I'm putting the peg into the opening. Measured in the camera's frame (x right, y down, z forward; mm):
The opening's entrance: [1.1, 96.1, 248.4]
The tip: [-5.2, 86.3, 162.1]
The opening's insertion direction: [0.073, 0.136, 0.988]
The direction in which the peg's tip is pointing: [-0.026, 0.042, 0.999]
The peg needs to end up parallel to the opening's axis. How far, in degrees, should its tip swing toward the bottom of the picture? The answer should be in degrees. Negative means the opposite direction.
5
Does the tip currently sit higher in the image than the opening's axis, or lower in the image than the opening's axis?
lower
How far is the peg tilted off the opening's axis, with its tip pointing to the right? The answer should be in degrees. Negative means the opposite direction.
-6
